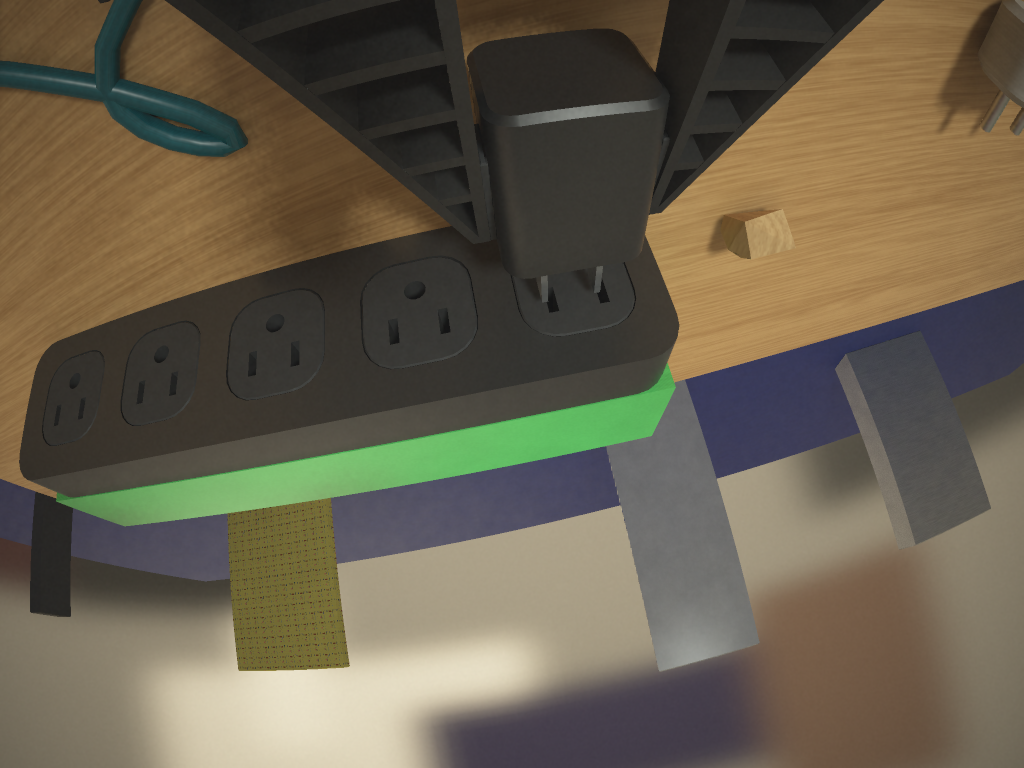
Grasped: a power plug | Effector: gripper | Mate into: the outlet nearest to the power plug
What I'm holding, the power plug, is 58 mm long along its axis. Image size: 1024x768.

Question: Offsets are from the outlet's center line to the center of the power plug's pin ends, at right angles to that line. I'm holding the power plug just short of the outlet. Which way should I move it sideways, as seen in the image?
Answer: Right.
